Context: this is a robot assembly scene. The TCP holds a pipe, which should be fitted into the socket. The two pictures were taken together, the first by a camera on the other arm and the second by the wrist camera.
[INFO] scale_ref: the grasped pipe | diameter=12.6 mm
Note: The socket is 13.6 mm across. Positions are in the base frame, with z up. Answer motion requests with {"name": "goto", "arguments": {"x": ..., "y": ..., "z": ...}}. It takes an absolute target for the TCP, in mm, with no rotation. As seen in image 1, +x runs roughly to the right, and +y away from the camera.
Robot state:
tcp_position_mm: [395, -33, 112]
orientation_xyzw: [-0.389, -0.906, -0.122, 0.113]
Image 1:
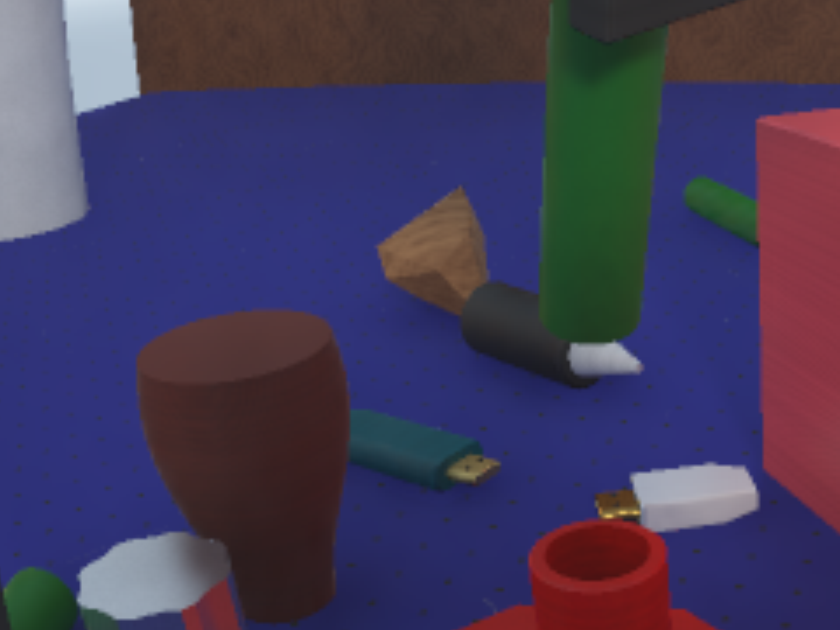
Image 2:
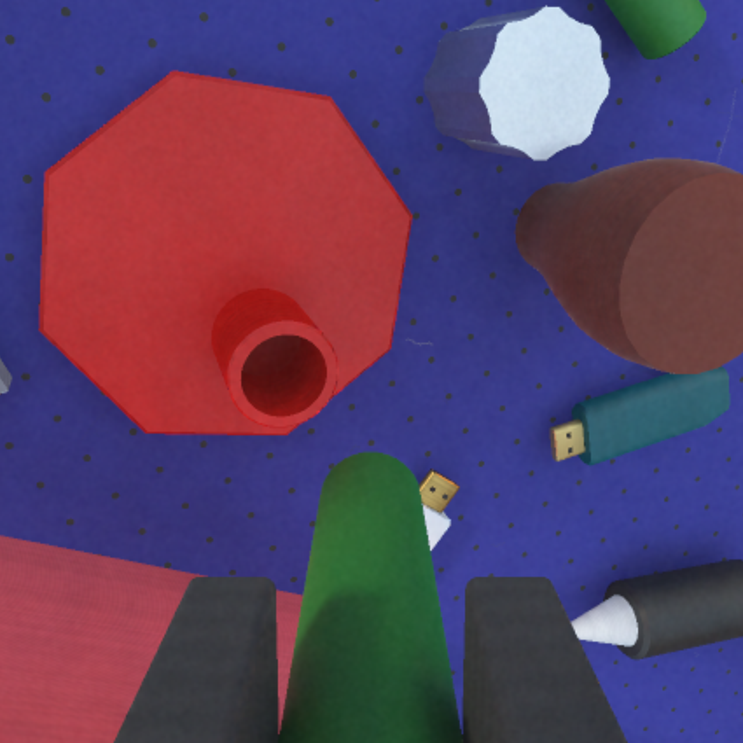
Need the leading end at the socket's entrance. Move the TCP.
{"name": "goto", "arguments": {"x": 394, "y": -41, "z": 83}}

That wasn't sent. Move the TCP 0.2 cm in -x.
{"name": "goto", "arguments": {"x": 393, "y": -33, "z": 112}}
